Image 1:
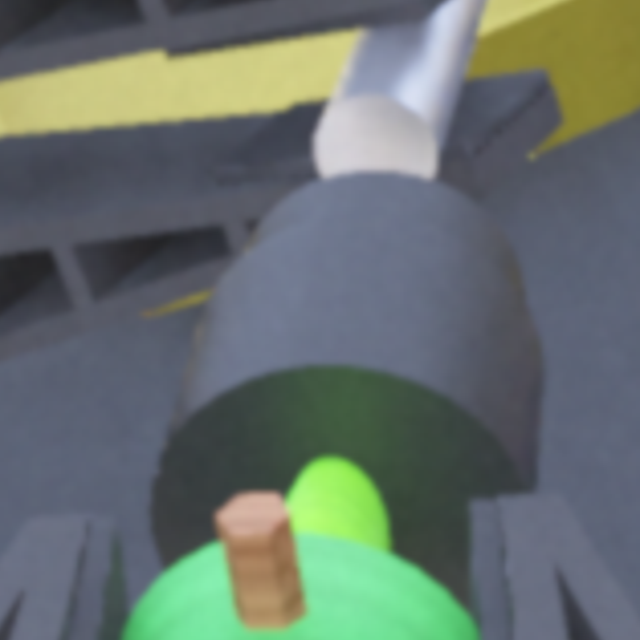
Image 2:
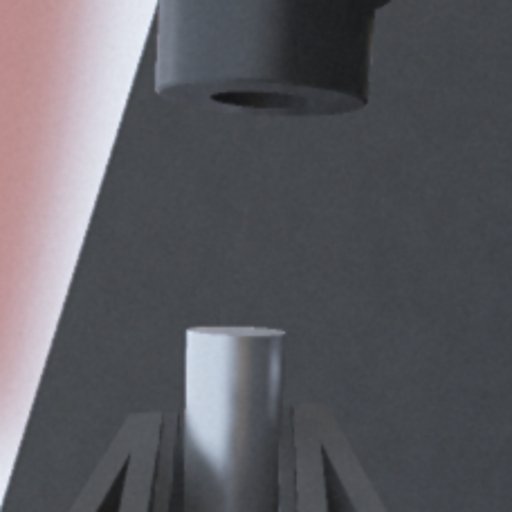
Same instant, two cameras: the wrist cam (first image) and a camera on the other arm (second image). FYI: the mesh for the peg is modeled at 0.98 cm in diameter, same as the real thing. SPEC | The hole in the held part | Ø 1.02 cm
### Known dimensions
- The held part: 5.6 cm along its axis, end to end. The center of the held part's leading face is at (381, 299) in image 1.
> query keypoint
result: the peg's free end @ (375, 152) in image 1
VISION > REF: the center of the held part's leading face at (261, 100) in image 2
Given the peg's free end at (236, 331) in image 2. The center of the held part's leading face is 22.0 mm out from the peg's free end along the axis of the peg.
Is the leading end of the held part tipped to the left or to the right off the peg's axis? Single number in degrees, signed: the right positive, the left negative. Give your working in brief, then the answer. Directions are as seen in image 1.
Leading end at (381, 299)
30 mm back along its center line: (337, 543)
If it were straight, that would be at (303, 539)
The difference has a component of 32.9 px to the right
At about 16.08 px/mm, that's 32.9 / 16.08 = 2.0 mm
Its tail end leans asin(2.0 / 30) = 4° that way, so its leading end points to the left
=> -4
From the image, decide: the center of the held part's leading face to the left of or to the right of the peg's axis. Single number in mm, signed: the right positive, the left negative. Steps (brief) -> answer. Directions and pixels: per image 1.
Leading end at (381, 299), peg at (375, 152)
Gap along the axis ≈ 22.0 mm
Pushed straight on, it lands at (425, 161)
Its miss has a component of 49.7 px to the right
Scale that way ≈ 12.62 px/mm
Offset = 49.7 / 12.62 = 3.9 mm
=> 3.9
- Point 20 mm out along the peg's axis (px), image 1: (331, 276)
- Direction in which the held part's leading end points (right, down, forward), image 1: [0.12, -0.66, 0.75]
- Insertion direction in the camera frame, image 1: [0.19, -0.65, 0.74]
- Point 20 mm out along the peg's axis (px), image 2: (242, 118)
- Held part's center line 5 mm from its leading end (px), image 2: (264, 46)
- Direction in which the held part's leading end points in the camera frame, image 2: [-0.06, 0.98, 0.19]
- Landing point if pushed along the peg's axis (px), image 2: (254, 328)
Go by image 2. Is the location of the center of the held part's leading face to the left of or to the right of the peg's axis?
Right
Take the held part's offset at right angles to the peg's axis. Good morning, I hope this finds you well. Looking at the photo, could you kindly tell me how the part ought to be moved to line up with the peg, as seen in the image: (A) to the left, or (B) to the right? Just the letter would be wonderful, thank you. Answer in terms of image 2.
A
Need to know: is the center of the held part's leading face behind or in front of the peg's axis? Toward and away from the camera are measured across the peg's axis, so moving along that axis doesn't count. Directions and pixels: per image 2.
Behind
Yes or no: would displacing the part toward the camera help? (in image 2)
Yes
